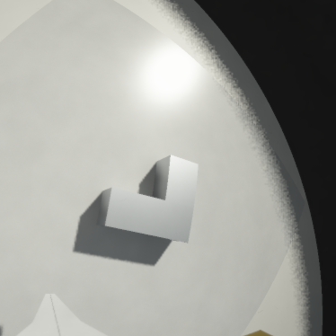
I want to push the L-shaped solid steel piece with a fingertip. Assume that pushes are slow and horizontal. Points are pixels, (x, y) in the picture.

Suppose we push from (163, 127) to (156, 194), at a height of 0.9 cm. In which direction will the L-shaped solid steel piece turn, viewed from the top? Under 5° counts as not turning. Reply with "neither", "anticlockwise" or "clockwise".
neither
